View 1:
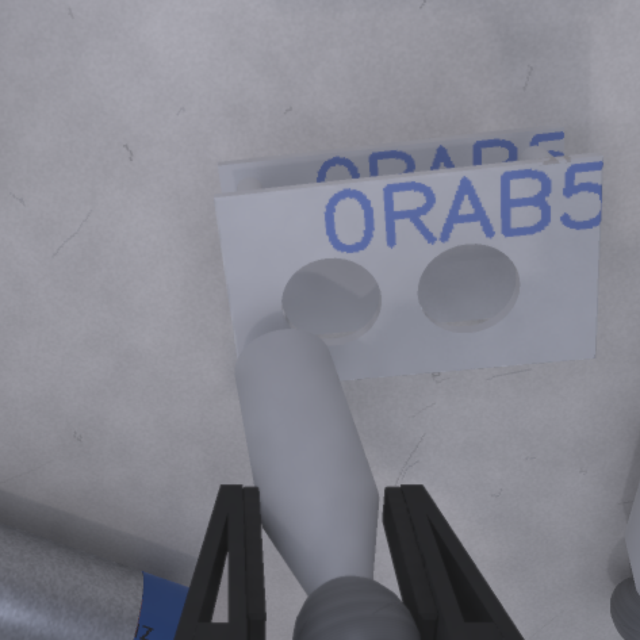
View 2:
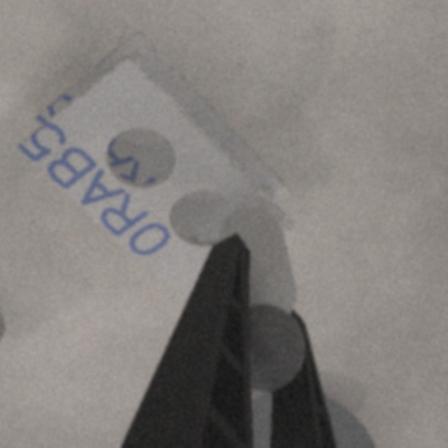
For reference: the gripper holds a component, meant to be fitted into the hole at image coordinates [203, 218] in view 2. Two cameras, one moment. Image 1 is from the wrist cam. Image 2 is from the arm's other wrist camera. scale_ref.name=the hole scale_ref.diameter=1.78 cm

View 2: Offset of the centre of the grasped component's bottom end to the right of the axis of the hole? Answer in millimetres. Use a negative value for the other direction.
13

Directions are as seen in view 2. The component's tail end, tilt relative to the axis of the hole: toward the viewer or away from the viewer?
toward

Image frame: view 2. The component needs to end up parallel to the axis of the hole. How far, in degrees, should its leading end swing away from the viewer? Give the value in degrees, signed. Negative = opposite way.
-12

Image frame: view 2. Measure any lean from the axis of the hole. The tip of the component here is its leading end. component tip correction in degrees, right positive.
2

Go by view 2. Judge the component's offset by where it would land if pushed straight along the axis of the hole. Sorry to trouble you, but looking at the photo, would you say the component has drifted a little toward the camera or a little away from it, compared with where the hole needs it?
away

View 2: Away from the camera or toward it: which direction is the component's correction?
Toward the camera.
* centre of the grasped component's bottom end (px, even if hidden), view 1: [282, 364]
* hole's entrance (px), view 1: [331, 302]
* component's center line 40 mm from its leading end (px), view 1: [340, 588]
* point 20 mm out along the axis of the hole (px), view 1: [344, 370]
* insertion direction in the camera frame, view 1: [0.03, -0.33, 0.94]
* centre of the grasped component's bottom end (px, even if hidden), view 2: [250, 238]
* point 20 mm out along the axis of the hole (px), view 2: [198, 268]
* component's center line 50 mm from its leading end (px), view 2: [265, 354]
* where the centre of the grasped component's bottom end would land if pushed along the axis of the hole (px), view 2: [250, 225]
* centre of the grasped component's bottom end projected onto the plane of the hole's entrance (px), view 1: [281, 347]

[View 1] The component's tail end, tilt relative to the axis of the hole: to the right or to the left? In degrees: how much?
right, 7°

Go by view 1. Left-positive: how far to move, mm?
-10 mm

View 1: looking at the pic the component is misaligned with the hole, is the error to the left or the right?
to the left
